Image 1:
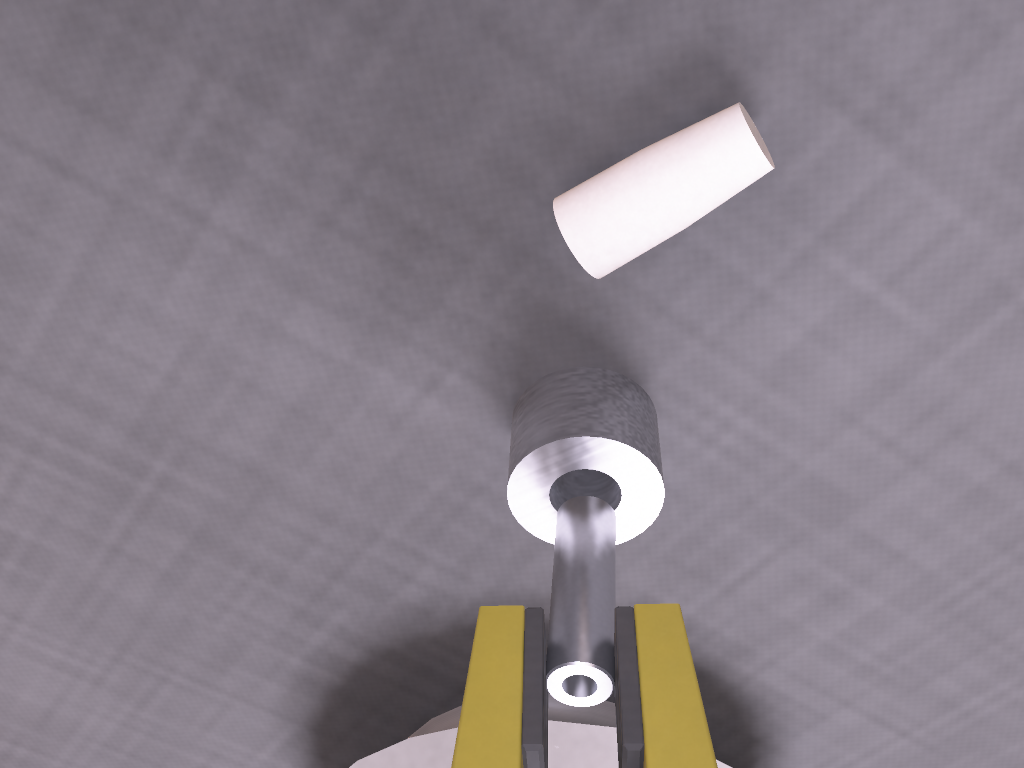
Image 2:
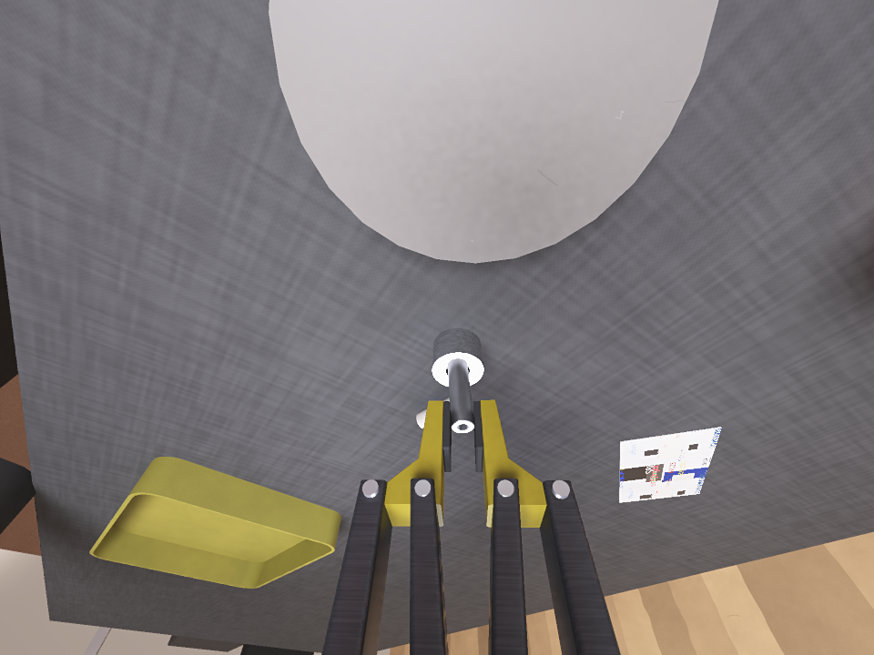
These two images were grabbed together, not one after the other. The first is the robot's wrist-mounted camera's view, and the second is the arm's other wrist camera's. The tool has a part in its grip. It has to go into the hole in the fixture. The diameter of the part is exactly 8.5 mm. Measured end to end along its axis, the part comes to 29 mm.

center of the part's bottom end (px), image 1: [586, 517]
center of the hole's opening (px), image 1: [585, 495]
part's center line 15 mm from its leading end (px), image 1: [583, 596]
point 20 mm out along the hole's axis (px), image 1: [587, 607]
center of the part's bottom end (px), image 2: [457, 365]
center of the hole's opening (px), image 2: [457, 371]
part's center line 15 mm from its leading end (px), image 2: [460, 394]
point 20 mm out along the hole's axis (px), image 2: [459, 409]
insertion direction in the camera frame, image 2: [0.02, -0.65, 0.76]
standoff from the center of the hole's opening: 0.4 mm
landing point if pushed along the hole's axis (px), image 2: [457, 364]
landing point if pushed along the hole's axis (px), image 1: [586, 515]

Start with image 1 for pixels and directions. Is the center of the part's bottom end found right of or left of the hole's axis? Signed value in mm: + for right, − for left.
0.1

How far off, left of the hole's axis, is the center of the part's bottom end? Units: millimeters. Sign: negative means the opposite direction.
-0.1

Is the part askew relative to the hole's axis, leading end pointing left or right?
right

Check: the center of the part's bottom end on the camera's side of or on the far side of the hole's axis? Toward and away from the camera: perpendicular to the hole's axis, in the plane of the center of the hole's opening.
far side

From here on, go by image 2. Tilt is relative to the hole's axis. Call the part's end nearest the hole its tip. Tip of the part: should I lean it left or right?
Right.

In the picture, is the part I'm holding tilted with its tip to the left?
Yes
